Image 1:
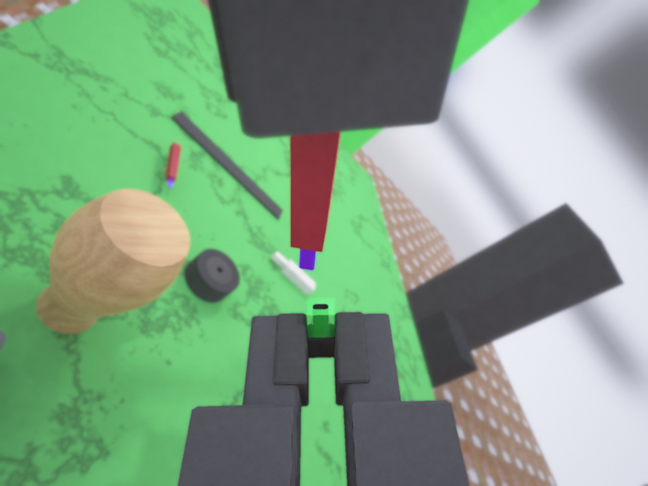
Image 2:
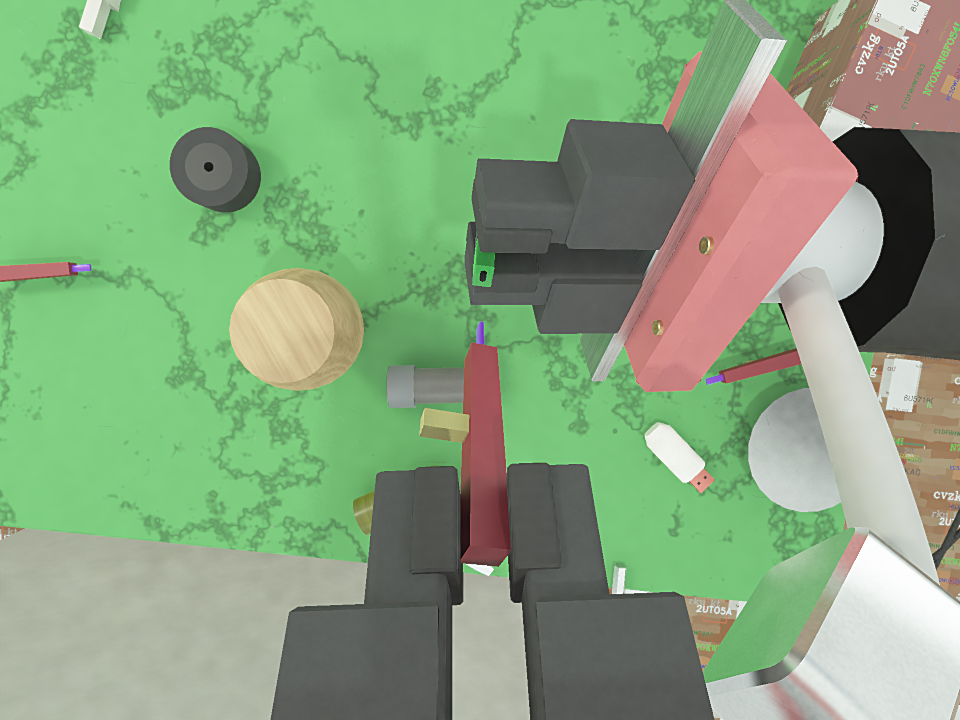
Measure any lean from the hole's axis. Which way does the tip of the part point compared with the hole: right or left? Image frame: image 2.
Left

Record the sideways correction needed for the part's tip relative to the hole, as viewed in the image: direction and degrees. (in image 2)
Right, 3°

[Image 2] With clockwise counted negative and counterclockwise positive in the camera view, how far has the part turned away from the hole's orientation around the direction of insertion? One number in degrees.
-9°

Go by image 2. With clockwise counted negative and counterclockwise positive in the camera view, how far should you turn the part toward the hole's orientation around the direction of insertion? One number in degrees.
+9°

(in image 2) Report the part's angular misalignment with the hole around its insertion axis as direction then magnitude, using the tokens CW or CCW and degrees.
CW 9

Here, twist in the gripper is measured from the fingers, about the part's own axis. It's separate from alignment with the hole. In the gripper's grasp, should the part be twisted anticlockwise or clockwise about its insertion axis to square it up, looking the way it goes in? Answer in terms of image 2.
Anticlockwise

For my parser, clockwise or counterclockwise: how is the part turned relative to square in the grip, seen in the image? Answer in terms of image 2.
clockwise

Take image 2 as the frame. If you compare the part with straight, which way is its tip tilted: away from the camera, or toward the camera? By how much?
Away from the camera, 5 degrees

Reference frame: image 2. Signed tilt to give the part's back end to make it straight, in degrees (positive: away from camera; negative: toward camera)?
+5°

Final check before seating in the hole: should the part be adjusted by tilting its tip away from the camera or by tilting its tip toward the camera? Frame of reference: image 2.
It should be adjusted by tilting its tip 5° toward the camera.

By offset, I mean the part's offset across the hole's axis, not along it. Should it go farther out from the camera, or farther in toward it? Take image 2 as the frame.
Farther in toward the camera, 3 mm.
